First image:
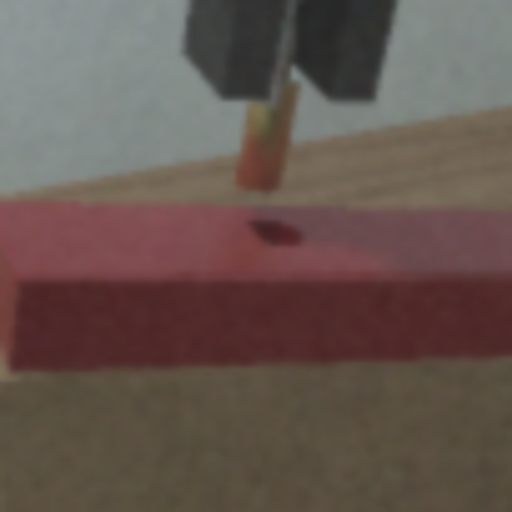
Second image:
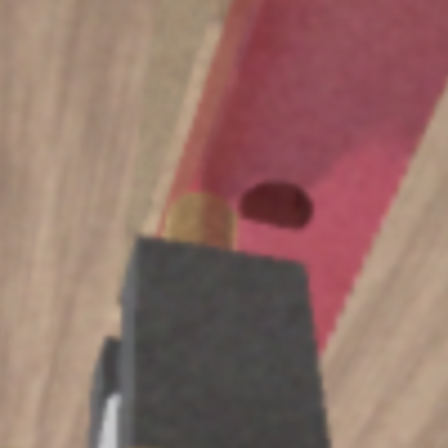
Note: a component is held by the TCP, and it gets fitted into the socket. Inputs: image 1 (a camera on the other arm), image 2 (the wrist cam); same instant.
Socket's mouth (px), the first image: (273, 232)
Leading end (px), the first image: (253, 183)
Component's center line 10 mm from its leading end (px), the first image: (264, 123)
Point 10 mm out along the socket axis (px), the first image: (284, 173)
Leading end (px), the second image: (202, 218)
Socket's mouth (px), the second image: (275, 209)
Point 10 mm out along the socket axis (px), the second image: (278, 267)
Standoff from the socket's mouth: 4.2 mm
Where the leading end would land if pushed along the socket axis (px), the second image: (203, 195)
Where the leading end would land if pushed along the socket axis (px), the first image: (249, 207)
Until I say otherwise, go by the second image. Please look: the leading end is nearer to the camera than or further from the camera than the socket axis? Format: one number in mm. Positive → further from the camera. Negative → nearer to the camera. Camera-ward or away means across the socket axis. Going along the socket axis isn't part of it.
-2.4
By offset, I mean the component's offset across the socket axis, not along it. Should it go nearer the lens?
No
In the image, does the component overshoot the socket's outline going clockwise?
Yes.
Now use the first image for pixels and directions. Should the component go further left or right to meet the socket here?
right
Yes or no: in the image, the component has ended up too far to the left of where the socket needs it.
Yes
